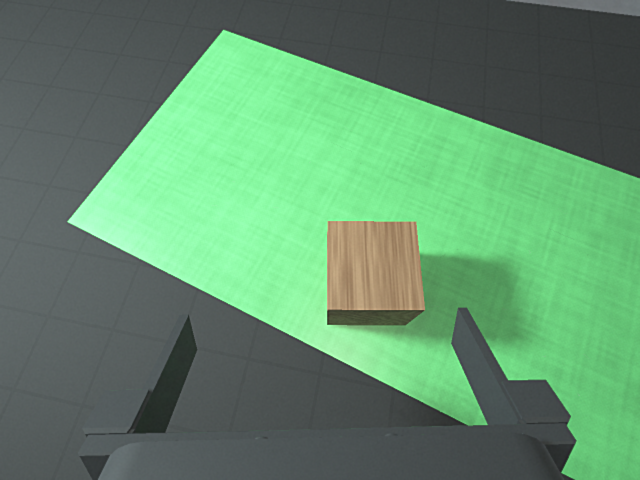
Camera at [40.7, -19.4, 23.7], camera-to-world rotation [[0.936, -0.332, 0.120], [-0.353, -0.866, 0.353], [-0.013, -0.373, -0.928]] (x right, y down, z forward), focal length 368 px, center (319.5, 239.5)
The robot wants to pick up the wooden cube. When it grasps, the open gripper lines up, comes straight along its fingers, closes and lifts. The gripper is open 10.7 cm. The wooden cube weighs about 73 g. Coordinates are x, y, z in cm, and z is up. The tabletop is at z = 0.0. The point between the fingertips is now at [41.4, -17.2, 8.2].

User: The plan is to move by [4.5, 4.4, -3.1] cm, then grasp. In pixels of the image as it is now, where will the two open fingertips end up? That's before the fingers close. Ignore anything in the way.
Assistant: [275, 233] and [471, 228]

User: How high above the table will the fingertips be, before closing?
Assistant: 5.1 cm

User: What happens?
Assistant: It's held firmly, and lifts cleanly.

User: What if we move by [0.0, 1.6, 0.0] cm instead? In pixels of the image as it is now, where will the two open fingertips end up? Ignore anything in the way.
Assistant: [185, 295] and [435, 288]

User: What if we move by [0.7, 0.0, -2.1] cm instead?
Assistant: [223, 332] and [452, 326]
